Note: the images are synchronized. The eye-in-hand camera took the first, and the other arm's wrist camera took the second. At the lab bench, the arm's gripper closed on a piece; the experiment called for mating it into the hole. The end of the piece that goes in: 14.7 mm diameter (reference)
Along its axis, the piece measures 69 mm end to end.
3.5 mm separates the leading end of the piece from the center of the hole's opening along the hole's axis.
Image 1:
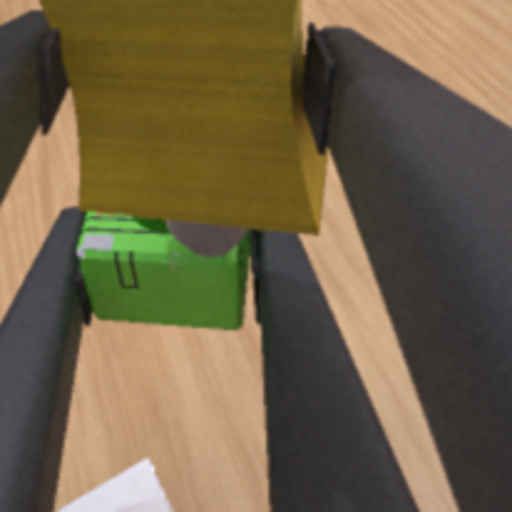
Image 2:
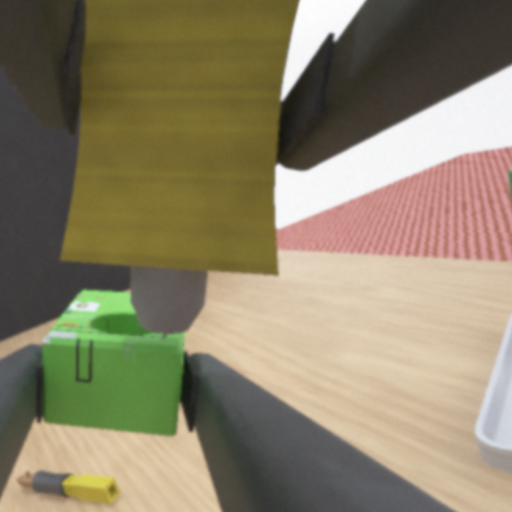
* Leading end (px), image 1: (211, 234)
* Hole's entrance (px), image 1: (173, 198)
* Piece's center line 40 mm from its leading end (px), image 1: (187, 63)
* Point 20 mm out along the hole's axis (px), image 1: (159, 120)
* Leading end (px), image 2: (165, 325)
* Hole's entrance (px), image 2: (127, 322)
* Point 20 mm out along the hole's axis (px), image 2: (130, 232)
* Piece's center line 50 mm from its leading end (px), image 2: (185, 46)
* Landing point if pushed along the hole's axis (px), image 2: (164, 342)
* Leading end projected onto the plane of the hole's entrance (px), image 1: (213, 247)
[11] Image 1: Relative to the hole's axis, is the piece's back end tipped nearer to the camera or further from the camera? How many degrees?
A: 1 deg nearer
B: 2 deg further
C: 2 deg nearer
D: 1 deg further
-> C
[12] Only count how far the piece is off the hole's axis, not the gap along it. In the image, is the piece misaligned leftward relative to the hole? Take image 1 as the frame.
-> No
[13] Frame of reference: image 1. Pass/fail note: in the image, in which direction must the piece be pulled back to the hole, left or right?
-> Left
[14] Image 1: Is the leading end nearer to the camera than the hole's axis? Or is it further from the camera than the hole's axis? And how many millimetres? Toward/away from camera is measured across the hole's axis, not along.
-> Nearer, 13.0 mm
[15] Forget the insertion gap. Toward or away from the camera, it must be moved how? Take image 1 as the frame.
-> Away from the camera
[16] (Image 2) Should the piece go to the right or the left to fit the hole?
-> It should go to the left.
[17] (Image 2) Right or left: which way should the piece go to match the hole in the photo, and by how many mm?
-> Left, 8.1 mm
